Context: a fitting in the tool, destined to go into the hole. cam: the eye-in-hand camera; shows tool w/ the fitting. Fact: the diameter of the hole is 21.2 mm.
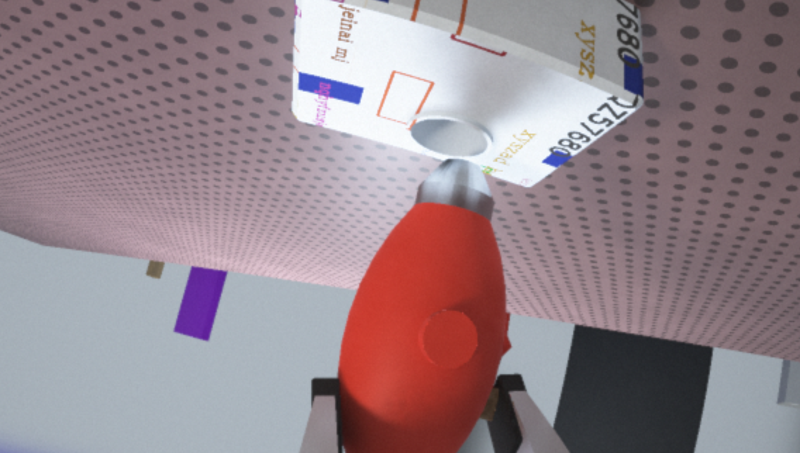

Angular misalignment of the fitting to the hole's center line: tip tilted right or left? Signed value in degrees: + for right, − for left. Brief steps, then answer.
Tip at (462, 165)
50 mm back along its center line: (420, 353)
If it were straight, that would be at (422, 353)
The difference has a component of 2.0 px left
At about 4.03 px/mm, that's 2.0 / 4.03 = 0.5 mm
Its rear end leans asin(0.5 / 50) = 1° that way, so its tip points right
=> 1

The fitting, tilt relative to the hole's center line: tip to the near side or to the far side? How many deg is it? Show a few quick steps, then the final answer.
If it were straight, the fitting would be seen about 65° from end-on
It's seen about 70° from end-on
Its rear end leans 70 - 65 = 5° to the far side, so its tip points to the near side
=> Near side, 5°

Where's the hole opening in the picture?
(448, 138)

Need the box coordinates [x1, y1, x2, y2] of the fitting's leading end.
[443, 158, 480, 172]

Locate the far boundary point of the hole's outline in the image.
(446, 155)

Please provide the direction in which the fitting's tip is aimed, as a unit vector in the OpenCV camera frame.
[0.24, -0.97, 0.02]

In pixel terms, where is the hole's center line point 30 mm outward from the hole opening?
(427, 244)

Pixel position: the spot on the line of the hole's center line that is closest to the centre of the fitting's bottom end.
(444, 161)

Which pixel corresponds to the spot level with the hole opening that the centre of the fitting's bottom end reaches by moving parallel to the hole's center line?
(466, 143)
